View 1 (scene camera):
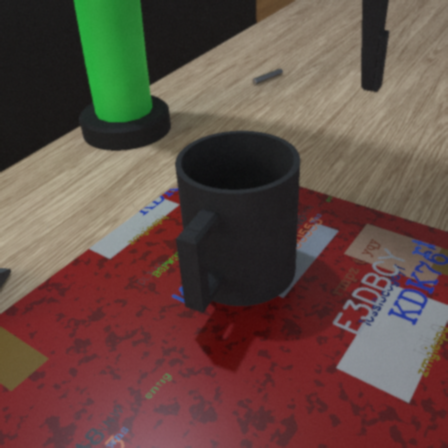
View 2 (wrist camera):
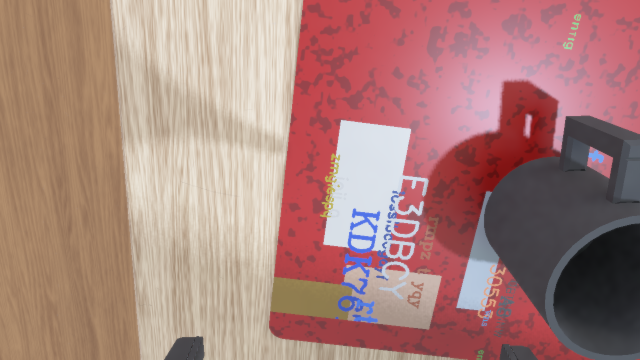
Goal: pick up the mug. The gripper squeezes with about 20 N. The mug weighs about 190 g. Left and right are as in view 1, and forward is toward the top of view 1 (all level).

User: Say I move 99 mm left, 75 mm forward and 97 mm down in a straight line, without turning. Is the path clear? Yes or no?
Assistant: No
